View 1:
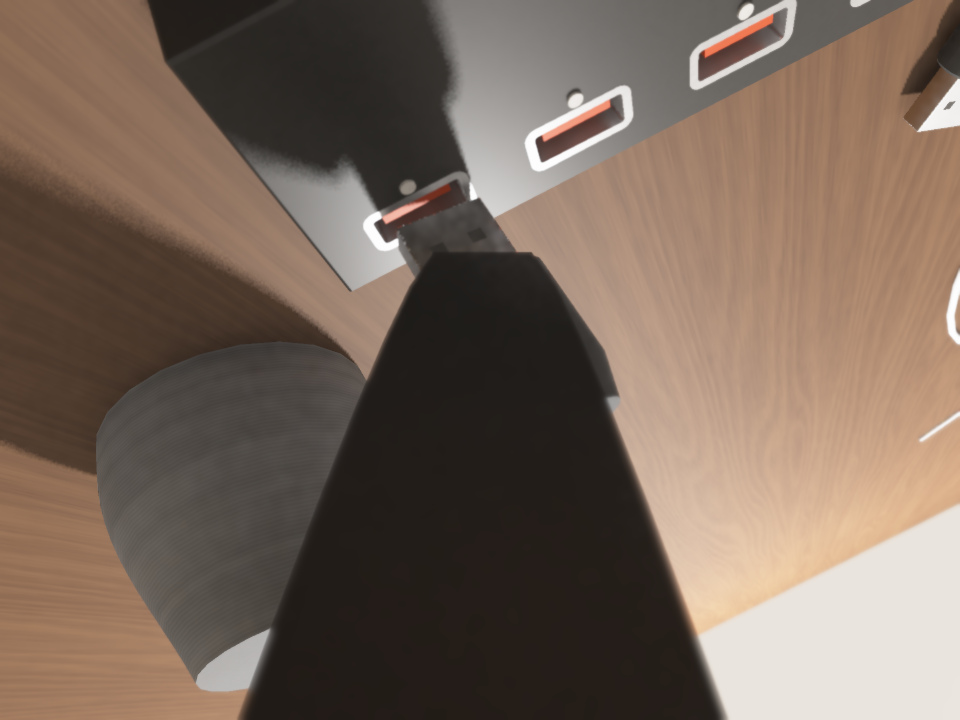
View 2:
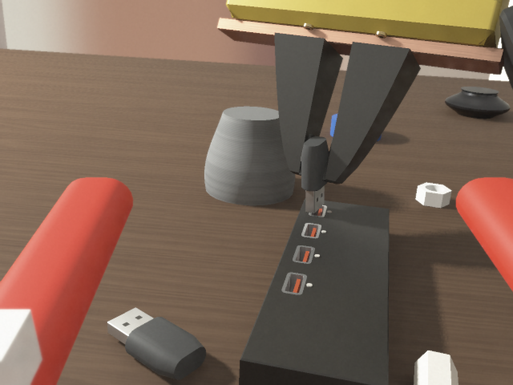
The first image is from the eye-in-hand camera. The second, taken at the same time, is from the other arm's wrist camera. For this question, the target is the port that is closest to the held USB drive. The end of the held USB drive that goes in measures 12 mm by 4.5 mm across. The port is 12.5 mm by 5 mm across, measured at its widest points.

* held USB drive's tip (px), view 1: [438, 222]
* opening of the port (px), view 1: [421, 211]
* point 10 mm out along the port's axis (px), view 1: [448, 267]
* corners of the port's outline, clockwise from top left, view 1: [371, 222], [458, 177], [468, 201], [385, 244]
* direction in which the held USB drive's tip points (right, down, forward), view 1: [-0.47, -0.78, 0.42]
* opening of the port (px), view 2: [318, 210]
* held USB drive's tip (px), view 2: [315, 207]
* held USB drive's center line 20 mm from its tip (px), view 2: [315, 168]
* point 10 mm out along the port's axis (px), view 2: [319, 190]
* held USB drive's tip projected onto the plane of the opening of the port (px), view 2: [314, 211]
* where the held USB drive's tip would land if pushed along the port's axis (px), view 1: [433, 213]

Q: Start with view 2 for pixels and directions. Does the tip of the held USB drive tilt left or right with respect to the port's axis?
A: right

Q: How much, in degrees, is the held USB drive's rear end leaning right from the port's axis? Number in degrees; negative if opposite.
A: -5

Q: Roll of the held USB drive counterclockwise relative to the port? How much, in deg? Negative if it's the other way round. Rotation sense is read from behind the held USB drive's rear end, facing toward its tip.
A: -16

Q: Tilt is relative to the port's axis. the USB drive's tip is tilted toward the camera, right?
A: no

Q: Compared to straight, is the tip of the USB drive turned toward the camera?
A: No

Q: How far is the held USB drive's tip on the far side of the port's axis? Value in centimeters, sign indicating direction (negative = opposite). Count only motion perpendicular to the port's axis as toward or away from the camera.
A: -0.13

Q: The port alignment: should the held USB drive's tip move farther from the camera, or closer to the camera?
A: farther

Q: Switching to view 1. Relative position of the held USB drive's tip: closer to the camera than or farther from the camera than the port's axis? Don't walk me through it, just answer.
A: farther

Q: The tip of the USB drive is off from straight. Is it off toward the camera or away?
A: toward
